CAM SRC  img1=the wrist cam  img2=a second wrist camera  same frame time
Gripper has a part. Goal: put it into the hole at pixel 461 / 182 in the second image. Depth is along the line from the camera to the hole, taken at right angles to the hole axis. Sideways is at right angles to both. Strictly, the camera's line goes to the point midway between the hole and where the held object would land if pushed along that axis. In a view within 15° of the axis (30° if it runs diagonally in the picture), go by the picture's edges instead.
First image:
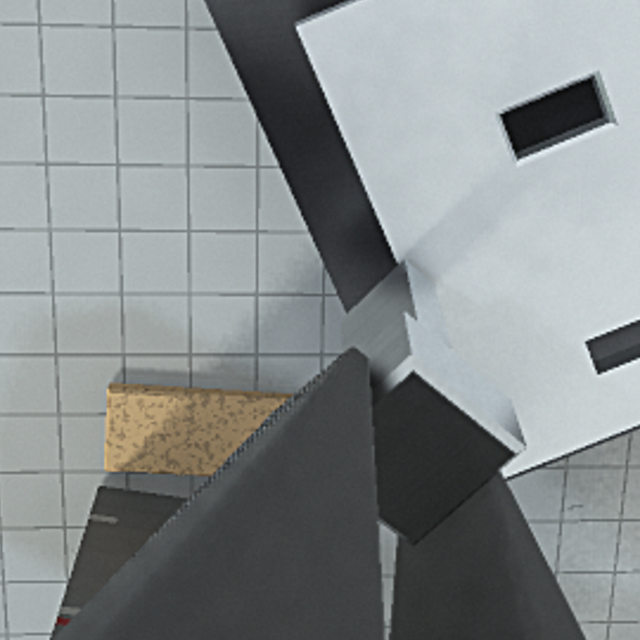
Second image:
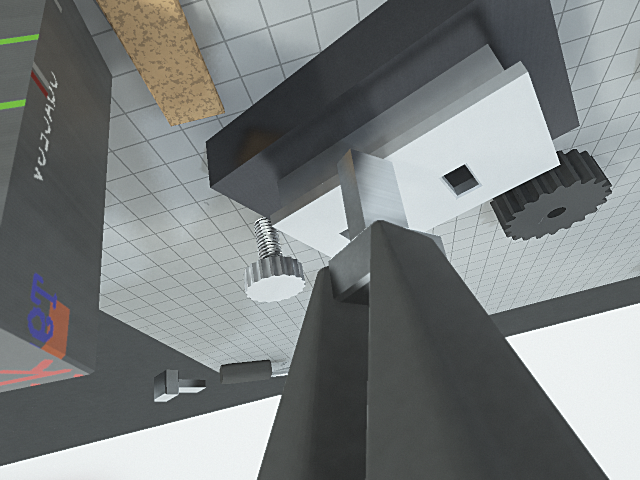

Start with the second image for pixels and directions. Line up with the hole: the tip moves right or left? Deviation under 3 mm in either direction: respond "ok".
Right
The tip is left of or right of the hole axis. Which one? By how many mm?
Left, 21.8 mm
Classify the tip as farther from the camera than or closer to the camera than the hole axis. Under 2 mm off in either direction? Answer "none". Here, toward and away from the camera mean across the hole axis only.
Closer
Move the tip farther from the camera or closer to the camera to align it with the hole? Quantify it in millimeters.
Farther, 27.7 mm
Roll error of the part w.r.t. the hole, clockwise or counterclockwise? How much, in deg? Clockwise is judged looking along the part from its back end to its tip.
Counterclockwise, 24°
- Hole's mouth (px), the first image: [556, 119]
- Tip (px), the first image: [387, 302]
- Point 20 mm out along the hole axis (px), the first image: [596, 159]
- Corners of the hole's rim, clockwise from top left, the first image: [500, 115], [596, 76], [612, 123], [518, 162]
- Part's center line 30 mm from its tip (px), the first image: [408, 428]
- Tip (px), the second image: [364, 162]
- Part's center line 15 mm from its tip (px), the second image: [375, 211]
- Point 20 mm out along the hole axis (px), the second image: [487, 239]
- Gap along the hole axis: 0.7 mm
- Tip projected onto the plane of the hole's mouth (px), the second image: [363, 160]
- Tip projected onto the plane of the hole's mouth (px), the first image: [387, 300]
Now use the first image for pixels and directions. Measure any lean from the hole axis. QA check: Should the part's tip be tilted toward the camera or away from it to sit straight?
The tip should be tilted 4° away from the camera.
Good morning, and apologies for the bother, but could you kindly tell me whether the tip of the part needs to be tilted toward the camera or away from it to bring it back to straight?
Away
